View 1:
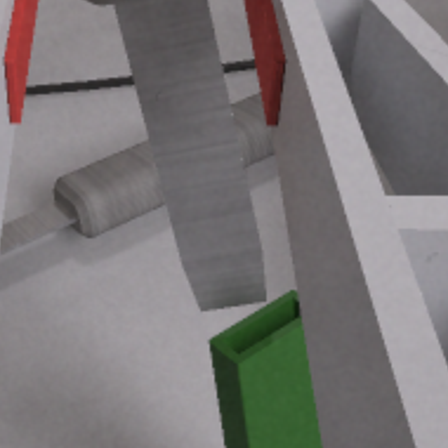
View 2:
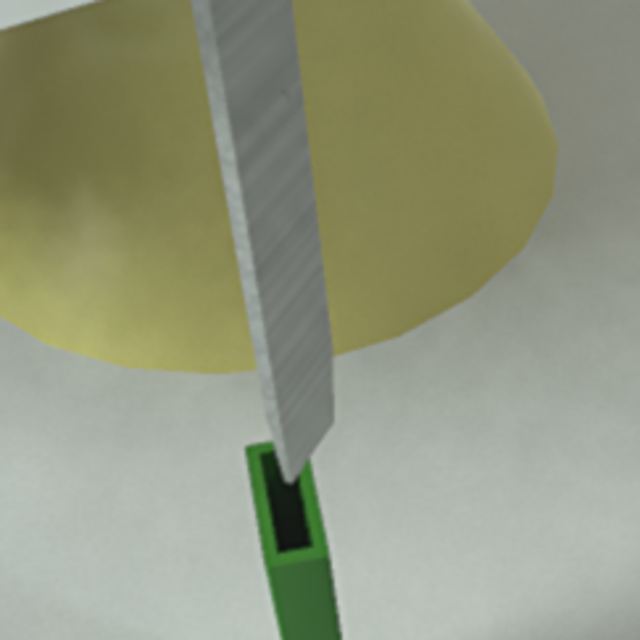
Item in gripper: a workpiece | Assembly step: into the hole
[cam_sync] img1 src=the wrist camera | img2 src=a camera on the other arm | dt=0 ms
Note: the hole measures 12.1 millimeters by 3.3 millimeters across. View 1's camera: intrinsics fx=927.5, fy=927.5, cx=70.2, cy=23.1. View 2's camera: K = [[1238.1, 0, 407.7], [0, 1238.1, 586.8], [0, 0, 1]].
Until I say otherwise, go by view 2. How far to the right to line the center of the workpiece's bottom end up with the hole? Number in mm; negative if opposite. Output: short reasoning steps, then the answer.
Tip at [310, 451], hole at [285, 498]
Gap along the axis ≈ 2.8 mm
Pushed straight in, it lands at [313, 471]
Its miss has a component of 32.0 px to the right
Scale that way ≈ 11.05 px/mm
Offset = 32.0 / 11.05 = 2.9 mm
=> -2.9
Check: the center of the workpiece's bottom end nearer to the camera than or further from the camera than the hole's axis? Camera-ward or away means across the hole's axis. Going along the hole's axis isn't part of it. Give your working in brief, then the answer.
View 2: tip at [310, 451], hole at [285, 498]
View 1: tip at [233, 305], hole at [266, 325]
Let g be the gap along the axis, d the offset away from view 2's camera, and s the offset to the right in view 2
s ≈ 2.9 mm
In view 2 it looks 3.8 mm out along the axis: 0.65 g + 0.76 d - 0.02 s = 3.8
In view 1 it looks 2.7 mm out along the axis: 0.77 g - 0.38 d + 0.52 s = 2.7
Solving: g = 2.9 mm, d = 2.6 mm
=> further
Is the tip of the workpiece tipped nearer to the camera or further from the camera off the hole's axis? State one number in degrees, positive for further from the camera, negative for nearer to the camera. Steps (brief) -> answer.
Tip at [310, 451]
30 mm back along its center line: [264, 141]
If it were straight, that would be at [267, 162]
The difference has a component of 23.1 px further from the camera
At about 8.52 px/mm, that's 23.1 / 8.52 = 2.7 mm
Its back end leans asin(2.7 / 30) = 5° that way, so its tip points nearer to the camera
=> -5
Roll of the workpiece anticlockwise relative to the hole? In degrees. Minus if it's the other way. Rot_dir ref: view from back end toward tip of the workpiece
-35
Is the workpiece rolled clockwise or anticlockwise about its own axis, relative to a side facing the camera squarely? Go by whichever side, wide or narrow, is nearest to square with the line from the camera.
clockwise
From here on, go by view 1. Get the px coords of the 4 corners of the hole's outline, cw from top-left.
[221, 340], [292, 297], [310, 309], [238, 354]
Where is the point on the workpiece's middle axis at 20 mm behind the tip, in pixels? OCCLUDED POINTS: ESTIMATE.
[202, 175]
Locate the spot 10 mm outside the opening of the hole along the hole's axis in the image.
[258, 260]
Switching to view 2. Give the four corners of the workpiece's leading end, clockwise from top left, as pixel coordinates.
[328, 420], [334, 422], [292, 483], [285, 481]
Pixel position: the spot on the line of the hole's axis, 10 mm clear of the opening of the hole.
[271, 421]
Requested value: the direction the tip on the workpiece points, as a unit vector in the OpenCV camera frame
[0.05, 0.65, 0.76]
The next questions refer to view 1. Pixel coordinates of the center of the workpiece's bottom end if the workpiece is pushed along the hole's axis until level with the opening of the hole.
[235, 322]
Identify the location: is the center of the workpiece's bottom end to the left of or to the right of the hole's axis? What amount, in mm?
3.8 mm left
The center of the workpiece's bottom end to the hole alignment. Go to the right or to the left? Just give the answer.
right
